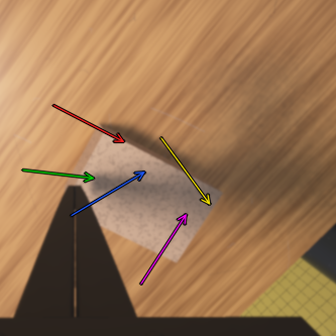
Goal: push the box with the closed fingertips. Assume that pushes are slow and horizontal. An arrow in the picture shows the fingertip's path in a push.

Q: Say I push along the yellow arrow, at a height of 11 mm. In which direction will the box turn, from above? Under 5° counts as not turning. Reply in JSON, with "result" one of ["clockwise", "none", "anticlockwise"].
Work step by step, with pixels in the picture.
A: The push goes from (161, 138) to (209, 203).
In the picture, it goes mostly down.
The center of mass is at (135, 189). Projected to the push's height, it's at (133, 185).
The push's line passes right of the center of mass.
Pushing down, right of the center of mass, turns it clockwise.
Answer: {"result": "clockwise"}
